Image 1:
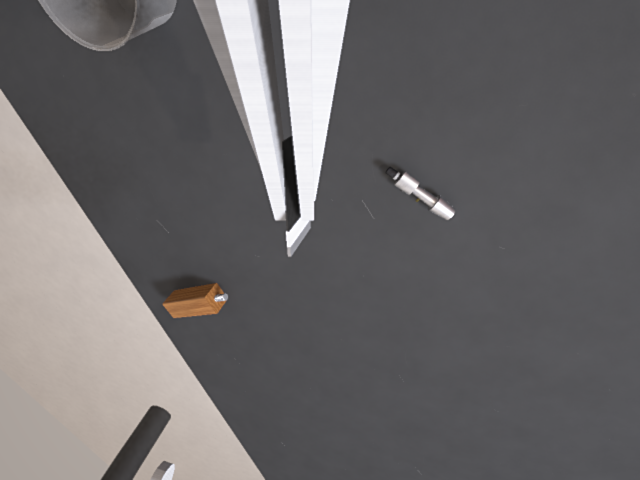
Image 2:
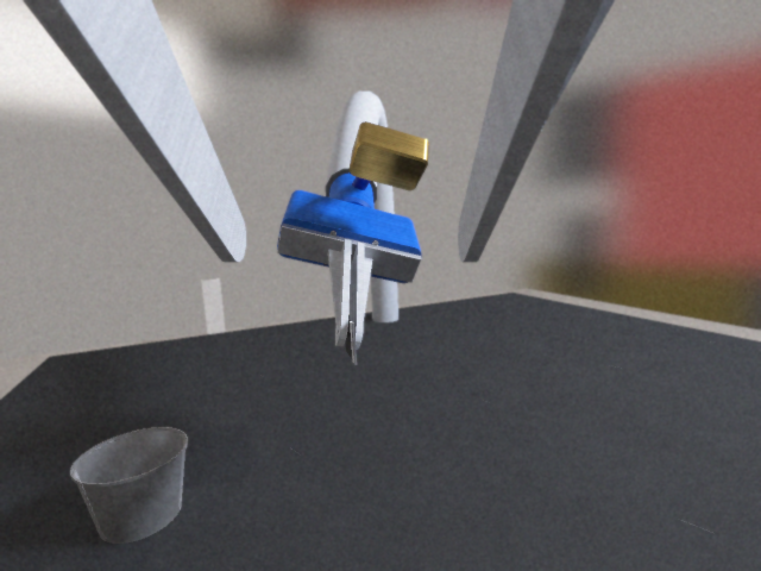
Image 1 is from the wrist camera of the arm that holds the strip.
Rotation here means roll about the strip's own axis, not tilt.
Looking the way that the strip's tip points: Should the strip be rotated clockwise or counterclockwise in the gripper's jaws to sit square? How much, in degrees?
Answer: 16 degrees counterclockwise

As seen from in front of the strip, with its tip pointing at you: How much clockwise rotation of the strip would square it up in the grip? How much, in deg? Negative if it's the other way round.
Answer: 16

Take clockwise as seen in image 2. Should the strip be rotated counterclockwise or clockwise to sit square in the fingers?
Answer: clockwise
